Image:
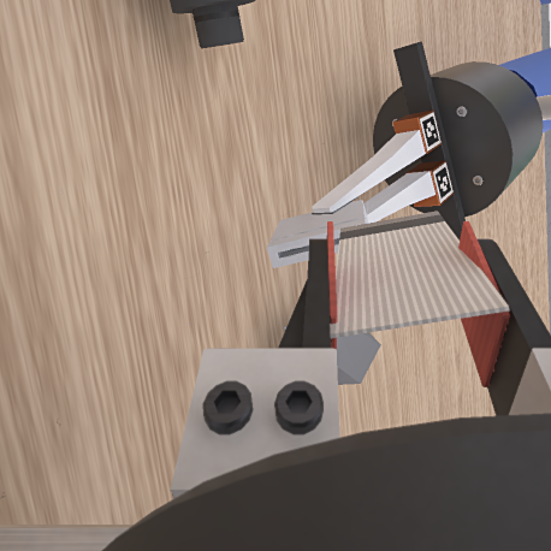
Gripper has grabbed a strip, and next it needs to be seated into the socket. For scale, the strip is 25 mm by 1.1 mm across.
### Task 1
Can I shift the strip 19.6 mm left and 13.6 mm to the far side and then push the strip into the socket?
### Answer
No. Tilt the strip's tail end 3° to the far side, pivoting on its tip. Turn it 4° counterclockwise, as seen from its tail end. Then make that move, and slide it straight in.
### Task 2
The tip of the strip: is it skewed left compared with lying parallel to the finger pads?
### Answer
no
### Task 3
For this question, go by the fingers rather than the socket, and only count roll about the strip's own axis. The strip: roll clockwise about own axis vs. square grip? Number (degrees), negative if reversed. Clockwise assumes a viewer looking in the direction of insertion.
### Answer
-12
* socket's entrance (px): (318, 246)
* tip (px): (389, 221)
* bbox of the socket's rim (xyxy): [277, 233, 360, 258]
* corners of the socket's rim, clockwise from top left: (277, 253), (358, 233), (360, 238), (278, 258)
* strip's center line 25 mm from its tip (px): (397, 251)
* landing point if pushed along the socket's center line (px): (383, 202)
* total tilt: 3°
